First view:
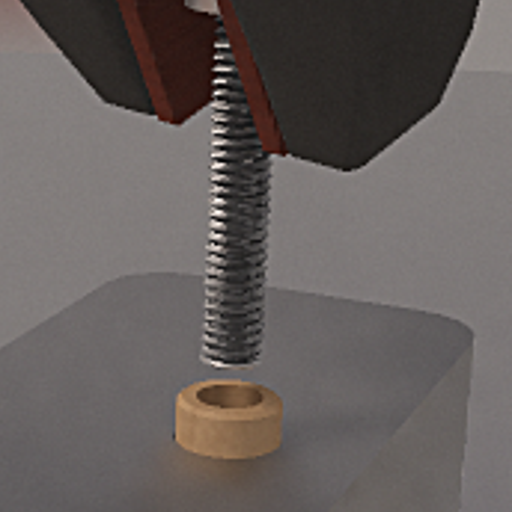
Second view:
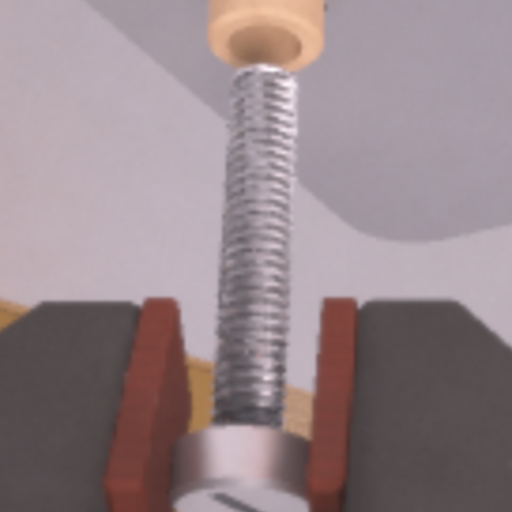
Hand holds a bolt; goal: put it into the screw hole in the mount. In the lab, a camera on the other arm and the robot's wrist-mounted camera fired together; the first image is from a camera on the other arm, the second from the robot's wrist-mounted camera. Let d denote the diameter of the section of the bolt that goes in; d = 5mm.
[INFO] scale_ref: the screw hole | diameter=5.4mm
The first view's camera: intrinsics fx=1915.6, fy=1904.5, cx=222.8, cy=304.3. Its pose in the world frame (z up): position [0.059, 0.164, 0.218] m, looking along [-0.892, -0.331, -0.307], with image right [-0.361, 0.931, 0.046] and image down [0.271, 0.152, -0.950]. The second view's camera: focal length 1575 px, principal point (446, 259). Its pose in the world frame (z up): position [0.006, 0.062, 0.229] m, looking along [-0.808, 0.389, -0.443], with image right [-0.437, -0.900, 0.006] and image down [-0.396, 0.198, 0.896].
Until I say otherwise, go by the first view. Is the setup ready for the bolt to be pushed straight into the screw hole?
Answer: Yes. It's lined up and straight, so slide it straight in.
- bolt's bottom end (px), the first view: (231, 360)
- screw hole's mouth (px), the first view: (229, 396)
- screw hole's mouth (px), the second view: (265, 45)
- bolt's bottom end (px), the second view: (264, 81)
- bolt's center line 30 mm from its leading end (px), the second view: (244, 480)
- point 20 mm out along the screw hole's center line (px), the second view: (251, 294)
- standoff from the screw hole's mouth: 3.0 mm
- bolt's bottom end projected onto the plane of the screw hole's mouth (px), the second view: (266, 46)
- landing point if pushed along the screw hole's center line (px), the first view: (229, 395)
